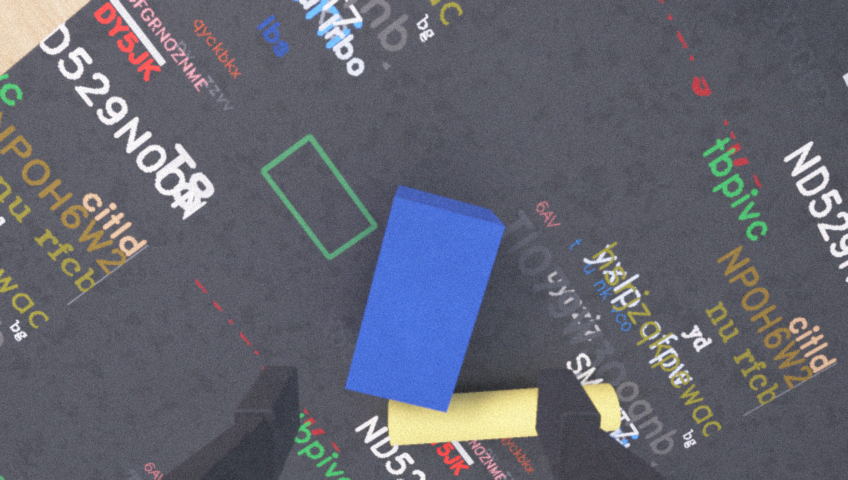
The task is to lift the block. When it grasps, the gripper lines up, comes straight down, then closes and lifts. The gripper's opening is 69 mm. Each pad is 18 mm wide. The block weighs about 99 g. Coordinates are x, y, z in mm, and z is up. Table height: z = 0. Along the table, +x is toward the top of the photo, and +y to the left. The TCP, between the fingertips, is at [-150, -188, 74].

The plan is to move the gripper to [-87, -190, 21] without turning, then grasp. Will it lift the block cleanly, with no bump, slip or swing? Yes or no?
No

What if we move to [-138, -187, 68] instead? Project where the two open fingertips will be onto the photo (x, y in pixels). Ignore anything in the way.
[298, 350] and [529, 352]

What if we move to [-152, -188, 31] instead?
[328, 340] and [509, 342]

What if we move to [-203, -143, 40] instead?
[212, 474] and [391, 476]

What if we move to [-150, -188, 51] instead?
[316, 360] and [520, 362]

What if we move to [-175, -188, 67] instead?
[309, 457] and [527, 459]

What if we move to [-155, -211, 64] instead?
[383, 395] and [601, 397]
